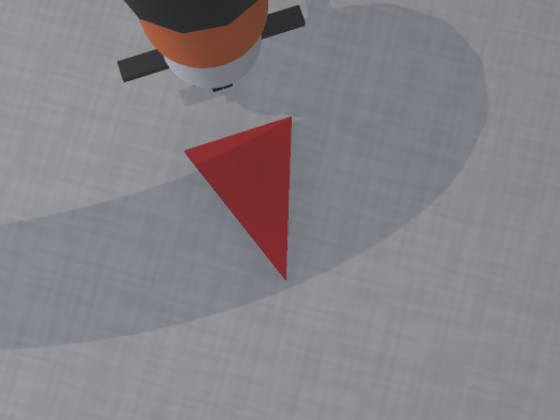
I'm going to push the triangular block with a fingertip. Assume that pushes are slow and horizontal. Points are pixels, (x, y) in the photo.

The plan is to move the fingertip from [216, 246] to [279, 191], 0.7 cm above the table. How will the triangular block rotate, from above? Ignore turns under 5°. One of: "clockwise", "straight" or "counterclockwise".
counterclockwise
